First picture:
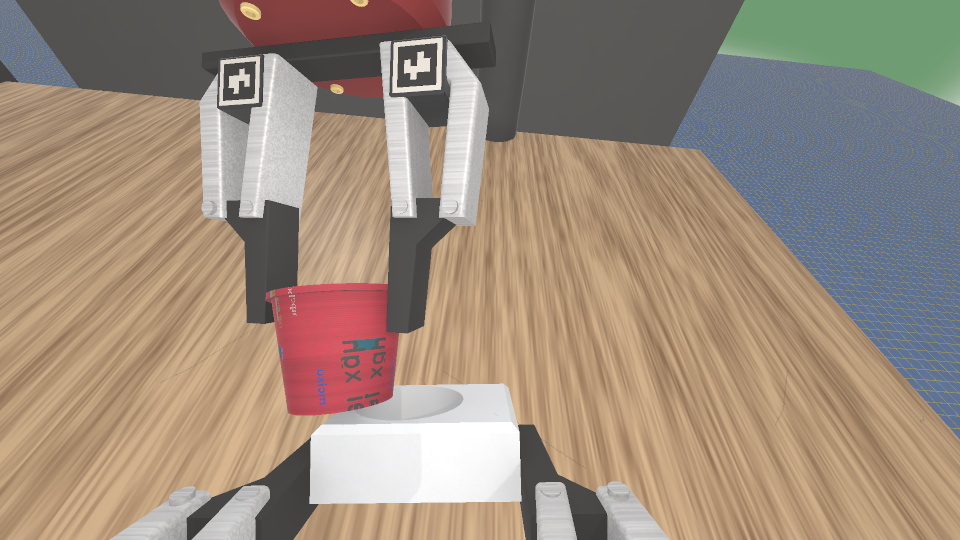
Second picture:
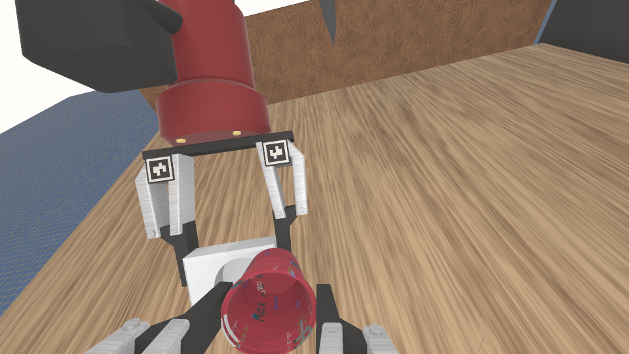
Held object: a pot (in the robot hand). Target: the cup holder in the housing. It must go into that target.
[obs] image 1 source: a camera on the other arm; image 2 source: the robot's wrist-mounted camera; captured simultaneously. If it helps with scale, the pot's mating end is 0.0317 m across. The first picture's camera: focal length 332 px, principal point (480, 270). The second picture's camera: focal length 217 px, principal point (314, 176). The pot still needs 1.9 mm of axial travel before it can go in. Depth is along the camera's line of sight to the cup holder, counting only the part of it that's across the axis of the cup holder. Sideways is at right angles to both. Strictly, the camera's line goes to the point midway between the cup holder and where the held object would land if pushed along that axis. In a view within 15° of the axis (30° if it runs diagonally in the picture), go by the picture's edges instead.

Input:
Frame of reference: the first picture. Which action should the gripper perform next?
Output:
Tilt the pot's rear end 6° toward the camera, pivoting on its leading end. Shift the pot 21.7 mm right. Then guide it straight in.

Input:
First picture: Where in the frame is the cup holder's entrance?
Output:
(410, 400)

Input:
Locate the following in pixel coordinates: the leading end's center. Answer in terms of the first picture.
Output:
(343, 402)

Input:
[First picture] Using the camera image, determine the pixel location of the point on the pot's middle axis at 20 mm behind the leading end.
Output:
(342, 340)

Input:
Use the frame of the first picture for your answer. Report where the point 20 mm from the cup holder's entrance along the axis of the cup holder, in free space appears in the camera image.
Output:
(410, 342)

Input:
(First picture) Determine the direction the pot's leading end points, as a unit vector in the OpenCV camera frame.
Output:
[0.08, 0.98, -0.16]

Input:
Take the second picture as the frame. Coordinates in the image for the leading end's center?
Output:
(274, 271)

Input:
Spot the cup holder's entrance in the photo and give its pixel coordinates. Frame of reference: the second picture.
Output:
(243, 286)

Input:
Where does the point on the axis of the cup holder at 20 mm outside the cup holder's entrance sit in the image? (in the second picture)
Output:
(233, 306)

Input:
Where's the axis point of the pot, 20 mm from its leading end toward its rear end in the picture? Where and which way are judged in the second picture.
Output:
(272, 292)

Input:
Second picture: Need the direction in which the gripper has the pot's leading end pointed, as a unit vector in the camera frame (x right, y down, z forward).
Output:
[-0.13, -0.12, 0.98]

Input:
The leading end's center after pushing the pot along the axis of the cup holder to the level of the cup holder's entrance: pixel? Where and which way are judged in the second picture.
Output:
(274, 270)

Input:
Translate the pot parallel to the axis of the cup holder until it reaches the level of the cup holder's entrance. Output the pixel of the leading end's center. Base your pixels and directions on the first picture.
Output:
(343, 407)

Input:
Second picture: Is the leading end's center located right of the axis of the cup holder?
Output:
yes

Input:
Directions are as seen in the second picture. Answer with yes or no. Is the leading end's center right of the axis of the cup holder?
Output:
yes
